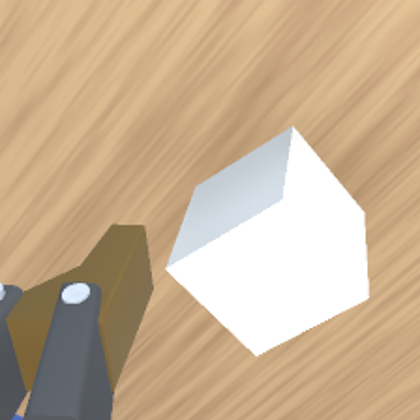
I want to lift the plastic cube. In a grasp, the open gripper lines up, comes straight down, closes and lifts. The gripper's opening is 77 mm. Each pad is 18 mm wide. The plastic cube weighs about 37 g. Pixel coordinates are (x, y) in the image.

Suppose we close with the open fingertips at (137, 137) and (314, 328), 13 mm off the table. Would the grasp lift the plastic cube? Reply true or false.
true
